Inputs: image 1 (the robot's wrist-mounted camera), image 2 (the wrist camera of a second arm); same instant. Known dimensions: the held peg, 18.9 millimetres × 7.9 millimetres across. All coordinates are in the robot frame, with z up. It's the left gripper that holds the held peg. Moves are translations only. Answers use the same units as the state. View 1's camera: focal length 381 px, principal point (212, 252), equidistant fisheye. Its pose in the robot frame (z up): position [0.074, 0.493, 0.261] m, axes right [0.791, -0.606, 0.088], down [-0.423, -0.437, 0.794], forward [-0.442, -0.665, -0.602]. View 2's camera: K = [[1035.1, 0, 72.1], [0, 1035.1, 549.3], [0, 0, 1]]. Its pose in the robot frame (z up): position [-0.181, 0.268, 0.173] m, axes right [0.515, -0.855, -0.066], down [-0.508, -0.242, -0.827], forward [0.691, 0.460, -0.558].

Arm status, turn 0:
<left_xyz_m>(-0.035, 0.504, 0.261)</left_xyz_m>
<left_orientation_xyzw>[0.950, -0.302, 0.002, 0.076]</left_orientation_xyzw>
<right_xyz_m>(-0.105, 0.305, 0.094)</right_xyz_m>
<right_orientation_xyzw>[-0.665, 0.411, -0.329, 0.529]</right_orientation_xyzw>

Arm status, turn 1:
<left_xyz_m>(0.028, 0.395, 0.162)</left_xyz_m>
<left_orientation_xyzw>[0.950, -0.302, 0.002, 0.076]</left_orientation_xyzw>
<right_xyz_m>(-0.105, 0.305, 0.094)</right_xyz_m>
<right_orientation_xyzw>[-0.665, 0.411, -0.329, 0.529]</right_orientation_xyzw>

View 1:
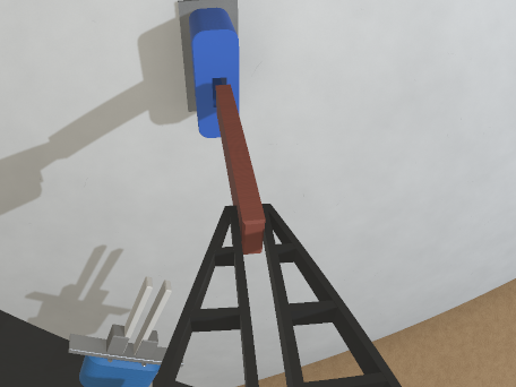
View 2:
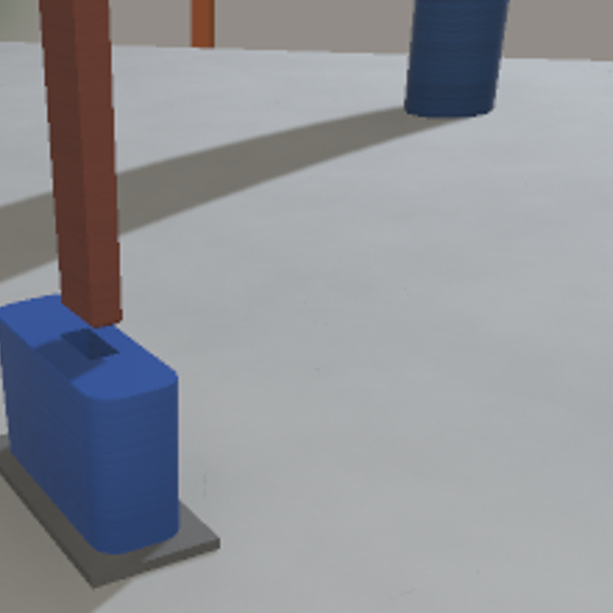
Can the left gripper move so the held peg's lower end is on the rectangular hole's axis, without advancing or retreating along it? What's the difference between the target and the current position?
(-0.001, 0.001, 0.000)
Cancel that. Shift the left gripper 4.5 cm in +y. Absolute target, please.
(0.028, 0.440, 0.162)
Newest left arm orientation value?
[0.950, -0.302, 0.002, 0.076]
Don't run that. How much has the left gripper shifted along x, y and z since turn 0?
(0.063, -0.109, -0.099)
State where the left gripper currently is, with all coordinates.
(0.028, 0.395, 0.162)
